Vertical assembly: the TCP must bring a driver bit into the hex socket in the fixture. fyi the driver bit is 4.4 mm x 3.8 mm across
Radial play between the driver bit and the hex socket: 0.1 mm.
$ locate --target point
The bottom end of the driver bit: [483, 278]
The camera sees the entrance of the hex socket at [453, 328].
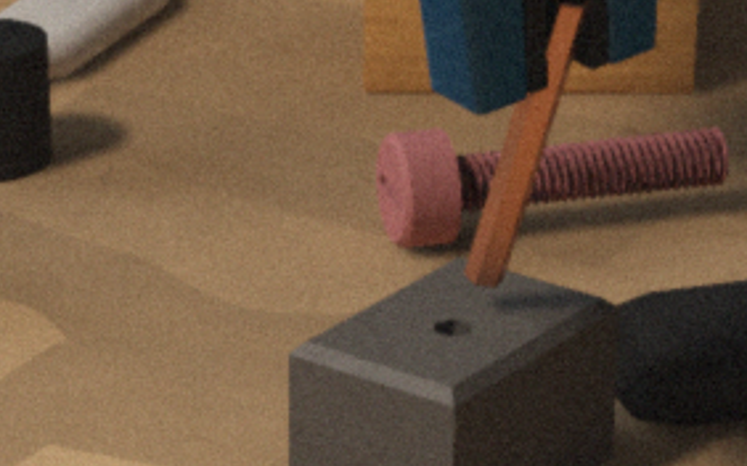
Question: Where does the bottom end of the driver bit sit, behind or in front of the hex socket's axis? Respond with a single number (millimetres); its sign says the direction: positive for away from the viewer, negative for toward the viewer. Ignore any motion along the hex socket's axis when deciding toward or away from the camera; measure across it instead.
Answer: 5.3
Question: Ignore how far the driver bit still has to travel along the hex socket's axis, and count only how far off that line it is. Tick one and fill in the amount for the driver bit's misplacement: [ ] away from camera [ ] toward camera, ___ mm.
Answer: Away from camera, 5.3 mm
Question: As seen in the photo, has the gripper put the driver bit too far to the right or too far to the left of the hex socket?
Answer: It has put it too far to the right.
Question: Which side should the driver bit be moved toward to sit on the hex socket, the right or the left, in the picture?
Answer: left
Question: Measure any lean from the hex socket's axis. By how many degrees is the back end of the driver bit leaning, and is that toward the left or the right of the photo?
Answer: 13°, toward the right.
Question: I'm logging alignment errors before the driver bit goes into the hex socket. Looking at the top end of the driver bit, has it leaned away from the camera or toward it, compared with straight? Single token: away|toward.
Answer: toward
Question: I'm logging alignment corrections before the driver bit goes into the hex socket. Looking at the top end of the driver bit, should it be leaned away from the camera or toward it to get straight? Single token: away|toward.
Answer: away
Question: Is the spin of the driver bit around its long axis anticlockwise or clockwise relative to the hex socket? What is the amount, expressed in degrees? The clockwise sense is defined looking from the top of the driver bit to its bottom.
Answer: Can't tell exactly from this view: somewhere between 42° clockwise and 11° clockwise. I'd look again from closer, or from another side.
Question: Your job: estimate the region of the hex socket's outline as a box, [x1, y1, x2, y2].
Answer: [433, 319, 472, 336]
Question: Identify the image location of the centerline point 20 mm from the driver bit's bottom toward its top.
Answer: [529, 127]
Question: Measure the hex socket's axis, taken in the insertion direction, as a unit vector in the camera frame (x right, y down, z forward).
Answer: [0.06, 0.91, 0.42]
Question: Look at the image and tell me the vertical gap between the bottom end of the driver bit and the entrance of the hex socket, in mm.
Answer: 3.7
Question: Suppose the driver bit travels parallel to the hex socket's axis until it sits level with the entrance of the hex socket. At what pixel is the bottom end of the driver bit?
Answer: [482, 308]
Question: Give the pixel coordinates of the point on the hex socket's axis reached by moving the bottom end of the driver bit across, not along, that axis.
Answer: [453, 297]
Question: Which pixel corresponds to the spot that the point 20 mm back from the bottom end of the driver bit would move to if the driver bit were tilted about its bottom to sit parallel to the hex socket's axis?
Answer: [487, 109]
